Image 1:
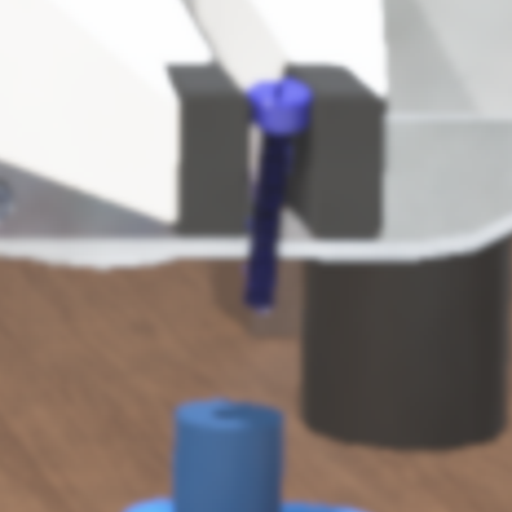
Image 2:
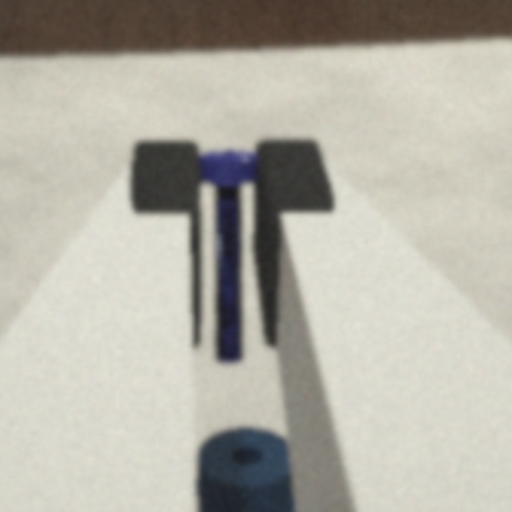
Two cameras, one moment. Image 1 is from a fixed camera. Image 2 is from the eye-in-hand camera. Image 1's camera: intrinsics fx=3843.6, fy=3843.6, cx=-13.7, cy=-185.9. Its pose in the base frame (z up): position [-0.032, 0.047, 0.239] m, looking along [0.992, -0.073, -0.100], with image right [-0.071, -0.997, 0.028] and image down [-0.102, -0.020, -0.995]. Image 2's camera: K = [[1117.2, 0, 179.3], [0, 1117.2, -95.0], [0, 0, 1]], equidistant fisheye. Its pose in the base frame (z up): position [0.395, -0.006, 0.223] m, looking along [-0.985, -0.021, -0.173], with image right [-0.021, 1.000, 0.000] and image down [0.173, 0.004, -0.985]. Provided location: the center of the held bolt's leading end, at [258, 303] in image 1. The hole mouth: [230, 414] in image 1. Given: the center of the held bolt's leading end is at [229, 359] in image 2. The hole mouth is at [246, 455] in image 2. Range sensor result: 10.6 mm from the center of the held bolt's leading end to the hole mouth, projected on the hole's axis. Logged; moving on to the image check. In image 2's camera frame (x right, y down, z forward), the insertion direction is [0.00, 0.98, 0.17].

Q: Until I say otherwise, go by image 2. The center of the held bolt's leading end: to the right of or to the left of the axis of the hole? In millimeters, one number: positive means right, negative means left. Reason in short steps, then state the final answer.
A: Lower end at [229, 359], hole at [246, 455]
Gap along the axis ≈ 10.6 mm
Pushed straight in, it lands at [227, 443]
Its miss has a component of 20.2 px left
Scale that way ≈ 9.93 px/mm
Offset = 20.2 / 9.93 = 2.0 mm
Answer: -2.0

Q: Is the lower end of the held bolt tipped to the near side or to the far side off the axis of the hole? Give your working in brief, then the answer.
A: If it were straight, the held bolt would be seen about 57° from end-on
It's seen about 71° from end-on
Its back end leans 71 - 57 = 14° to the far side, so its lower end points to the near side
Answer: Near side

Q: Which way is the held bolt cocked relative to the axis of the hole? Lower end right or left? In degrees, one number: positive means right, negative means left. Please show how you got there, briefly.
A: Lower end at [229, 359]
20 mm back along its center line: [227, 161]
If it were straight, that would be at [232, 176]
The difference has a component of 5.8 px left
At about 10.79 px/mm, that's 5.8 / 10.79 = 0.5 mm
Its back end leans asin(0.5 / 20) = 1° that way, so its lower end points right
Answer: 1
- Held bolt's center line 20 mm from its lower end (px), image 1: [278, 98]
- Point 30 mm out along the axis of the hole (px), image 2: [255, 191]
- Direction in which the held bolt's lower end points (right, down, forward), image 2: [0.01, 1.00, -0.07]
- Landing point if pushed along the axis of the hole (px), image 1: [254, 420]

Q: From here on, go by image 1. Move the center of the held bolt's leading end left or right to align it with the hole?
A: Left

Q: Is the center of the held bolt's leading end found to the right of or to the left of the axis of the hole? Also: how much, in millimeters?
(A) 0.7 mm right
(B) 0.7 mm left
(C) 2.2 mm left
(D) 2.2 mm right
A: D

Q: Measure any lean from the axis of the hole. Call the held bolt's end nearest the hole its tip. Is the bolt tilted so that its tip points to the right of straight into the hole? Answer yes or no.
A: no

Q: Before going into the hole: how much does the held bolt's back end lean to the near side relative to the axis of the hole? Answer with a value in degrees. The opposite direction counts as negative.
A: 14

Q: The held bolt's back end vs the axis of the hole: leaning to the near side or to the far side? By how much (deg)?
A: Near side, 14°
